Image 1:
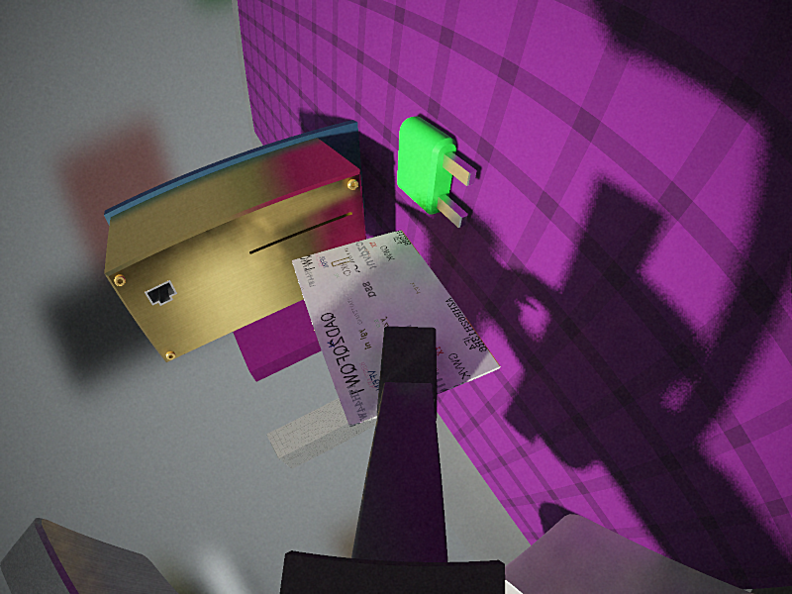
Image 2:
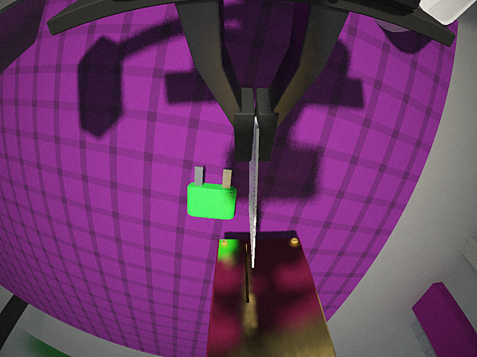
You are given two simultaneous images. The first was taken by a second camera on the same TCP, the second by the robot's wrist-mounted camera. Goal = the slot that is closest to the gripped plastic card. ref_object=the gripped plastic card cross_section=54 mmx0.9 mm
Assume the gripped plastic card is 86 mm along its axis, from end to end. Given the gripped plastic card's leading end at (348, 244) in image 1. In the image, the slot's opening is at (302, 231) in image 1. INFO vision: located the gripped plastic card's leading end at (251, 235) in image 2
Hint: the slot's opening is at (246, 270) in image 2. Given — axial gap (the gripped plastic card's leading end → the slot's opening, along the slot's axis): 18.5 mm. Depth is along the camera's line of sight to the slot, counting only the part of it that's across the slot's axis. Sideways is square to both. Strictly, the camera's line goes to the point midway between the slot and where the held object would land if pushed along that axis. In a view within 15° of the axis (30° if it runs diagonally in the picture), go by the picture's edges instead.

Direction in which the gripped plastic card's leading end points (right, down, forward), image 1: [-0.38, -0.65, 0.65]
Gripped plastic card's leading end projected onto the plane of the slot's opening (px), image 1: (331, 226)

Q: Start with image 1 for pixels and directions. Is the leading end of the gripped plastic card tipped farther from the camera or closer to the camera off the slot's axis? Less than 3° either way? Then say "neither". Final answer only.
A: Farther

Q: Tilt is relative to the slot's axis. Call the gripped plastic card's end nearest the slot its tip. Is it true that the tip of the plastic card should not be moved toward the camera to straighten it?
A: No
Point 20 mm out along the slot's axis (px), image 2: (247, 248)
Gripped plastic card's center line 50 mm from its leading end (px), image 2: (252, 172)

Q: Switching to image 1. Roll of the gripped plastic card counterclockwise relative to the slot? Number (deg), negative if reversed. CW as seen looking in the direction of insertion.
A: 0
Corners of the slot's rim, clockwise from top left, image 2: (244, 244), (246, 244), (249, 302), (246, 302)
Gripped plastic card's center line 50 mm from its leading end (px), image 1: (387, 319)

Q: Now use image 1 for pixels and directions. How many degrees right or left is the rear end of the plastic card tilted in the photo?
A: 9° left.

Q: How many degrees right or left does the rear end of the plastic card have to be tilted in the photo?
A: 9° right.
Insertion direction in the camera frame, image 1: [-0.53, -0.60, 0.59]
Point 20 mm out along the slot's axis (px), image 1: (318, 253)
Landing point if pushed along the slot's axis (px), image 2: (250, 254)

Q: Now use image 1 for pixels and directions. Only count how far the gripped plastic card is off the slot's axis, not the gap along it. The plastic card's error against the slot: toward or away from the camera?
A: Away
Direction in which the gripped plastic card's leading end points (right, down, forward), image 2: [0.02, 0.83, 0.56]
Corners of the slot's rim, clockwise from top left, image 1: (250, 251), (350, 211), (351, 214), (251, 254)

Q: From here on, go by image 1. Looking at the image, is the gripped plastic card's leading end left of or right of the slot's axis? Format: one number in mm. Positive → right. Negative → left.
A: 12.9

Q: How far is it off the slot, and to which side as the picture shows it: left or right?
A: 12.9 mm to the right

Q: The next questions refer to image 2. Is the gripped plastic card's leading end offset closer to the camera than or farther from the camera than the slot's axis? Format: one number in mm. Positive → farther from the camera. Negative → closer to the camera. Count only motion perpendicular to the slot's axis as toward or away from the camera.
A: 15.5

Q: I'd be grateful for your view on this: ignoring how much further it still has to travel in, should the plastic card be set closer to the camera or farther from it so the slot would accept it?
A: closer
